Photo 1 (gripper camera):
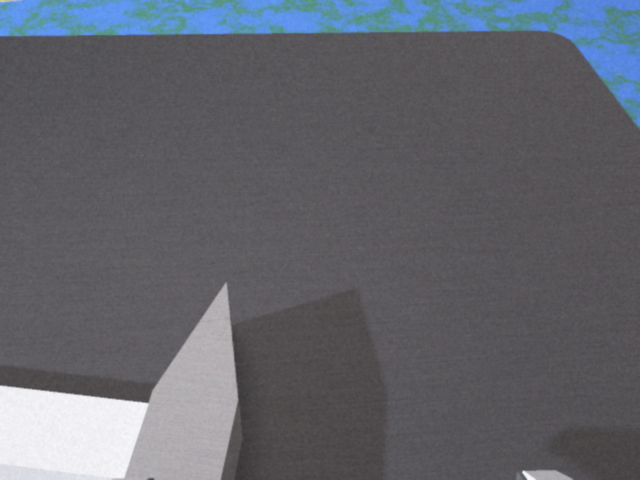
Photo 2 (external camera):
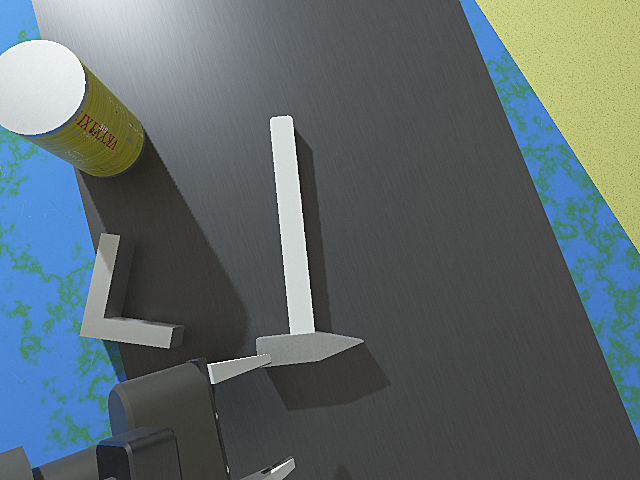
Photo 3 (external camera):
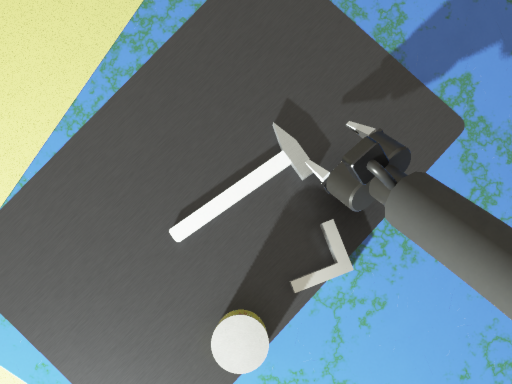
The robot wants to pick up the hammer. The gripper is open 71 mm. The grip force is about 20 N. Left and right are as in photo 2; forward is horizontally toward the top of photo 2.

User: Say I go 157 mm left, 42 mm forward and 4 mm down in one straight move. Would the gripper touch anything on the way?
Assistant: No
